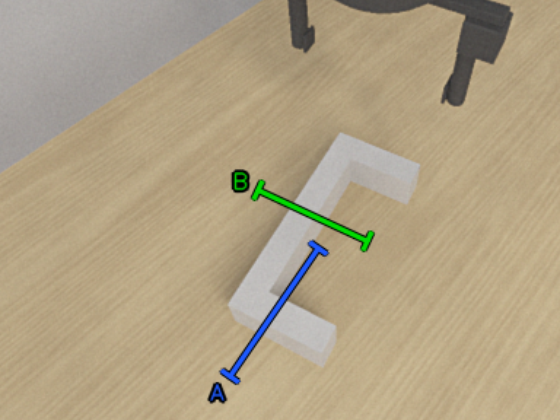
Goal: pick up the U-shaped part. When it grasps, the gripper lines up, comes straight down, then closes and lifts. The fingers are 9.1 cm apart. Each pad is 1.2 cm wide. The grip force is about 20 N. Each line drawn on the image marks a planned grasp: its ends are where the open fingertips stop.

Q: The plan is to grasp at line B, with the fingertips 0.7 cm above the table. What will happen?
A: It's held firmly, and lifts cleanly.
